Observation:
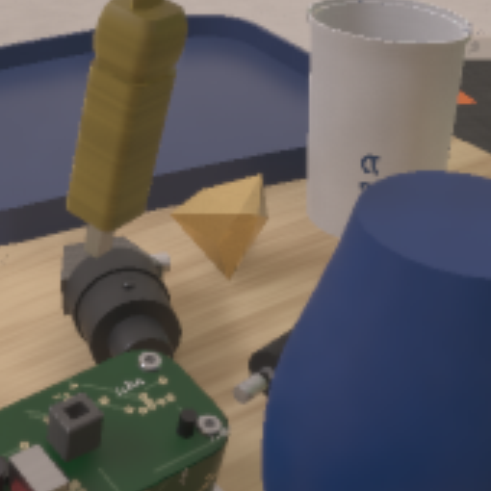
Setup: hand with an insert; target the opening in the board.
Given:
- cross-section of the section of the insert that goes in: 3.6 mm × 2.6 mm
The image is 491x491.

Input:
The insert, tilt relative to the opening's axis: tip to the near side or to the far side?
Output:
near side
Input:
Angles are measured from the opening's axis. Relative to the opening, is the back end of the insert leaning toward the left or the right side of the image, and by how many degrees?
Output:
Toward the right side, 4 degrees
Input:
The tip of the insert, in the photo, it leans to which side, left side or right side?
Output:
left
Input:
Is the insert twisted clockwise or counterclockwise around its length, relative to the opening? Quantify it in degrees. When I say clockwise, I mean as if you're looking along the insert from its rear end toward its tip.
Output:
Hard to tell from this view: probably between 19° clockwise and 26° counterclockwise. A closer look or another angle would help.
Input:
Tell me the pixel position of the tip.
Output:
[97, 250]
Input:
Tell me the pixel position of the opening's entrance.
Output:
[76, 410]
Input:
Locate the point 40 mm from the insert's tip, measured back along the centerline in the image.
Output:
[144, 18]
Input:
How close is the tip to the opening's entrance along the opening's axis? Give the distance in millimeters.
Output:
38.0 mm
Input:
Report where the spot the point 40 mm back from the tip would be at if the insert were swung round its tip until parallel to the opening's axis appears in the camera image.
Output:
[123, 22]
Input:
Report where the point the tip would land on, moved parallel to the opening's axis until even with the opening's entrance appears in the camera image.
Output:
[80, 409]
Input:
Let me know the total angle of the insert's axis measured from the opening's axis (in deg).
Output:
5°
